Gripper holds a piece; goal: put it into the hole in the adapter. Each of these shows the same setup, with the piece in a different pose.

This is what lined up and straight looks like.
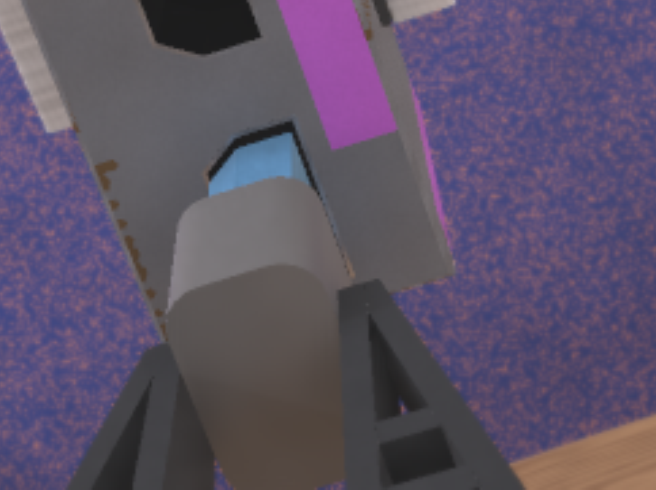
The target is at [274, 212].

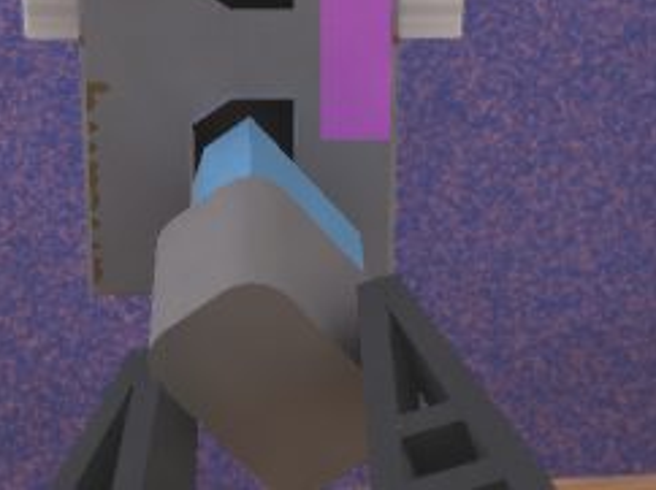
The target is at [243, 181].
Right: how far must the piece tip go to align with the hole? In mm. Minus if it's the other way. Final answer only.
-3
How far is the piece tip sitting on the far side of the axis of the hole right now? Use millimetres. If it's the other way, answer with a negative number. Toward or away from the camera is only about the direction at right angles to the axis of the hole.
+1

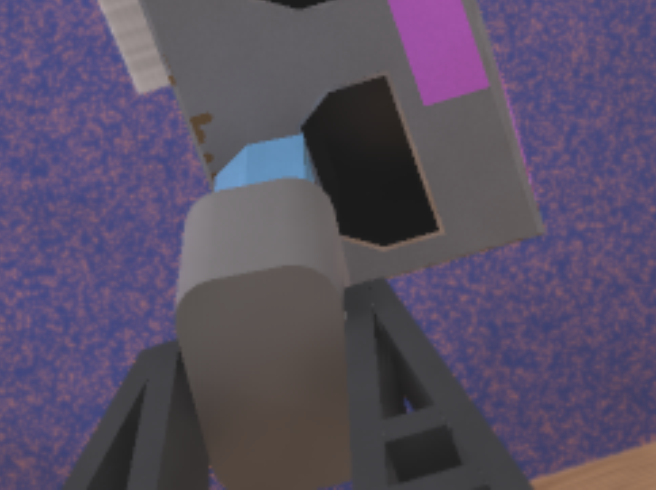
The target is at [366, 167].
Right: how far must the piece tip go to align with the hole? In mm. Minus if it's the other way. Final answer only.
+12
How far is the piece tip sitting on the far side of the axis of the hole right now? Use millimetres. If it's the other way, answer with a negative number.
+5

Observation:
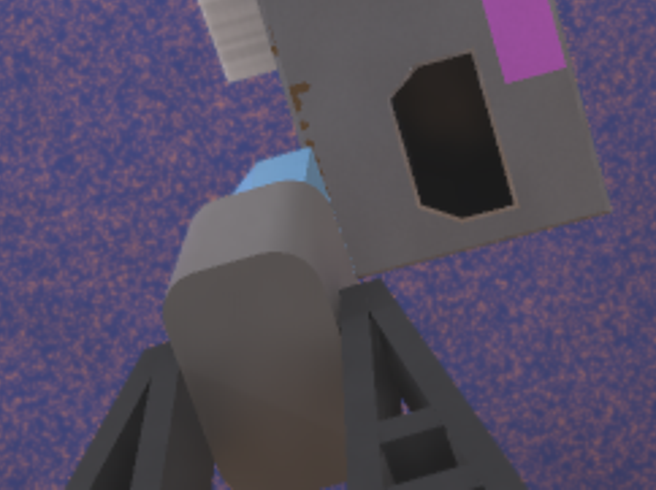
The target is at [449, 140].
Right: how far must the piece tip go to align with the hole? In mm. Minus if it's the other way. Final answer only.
+22
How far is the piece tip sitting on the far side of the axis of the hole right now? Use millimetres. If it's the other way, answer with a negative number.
+4

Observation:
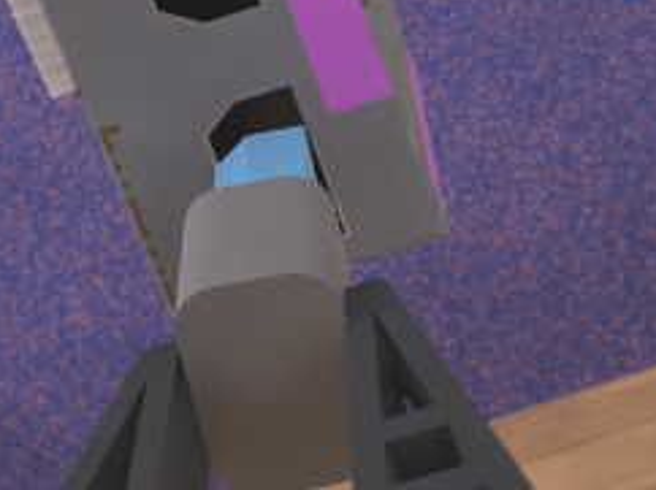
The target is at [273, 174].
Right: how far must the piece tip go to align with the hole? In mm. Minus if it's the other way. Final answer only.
0
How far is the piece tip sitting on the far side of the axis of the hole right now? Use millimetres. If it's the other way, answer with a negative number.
0
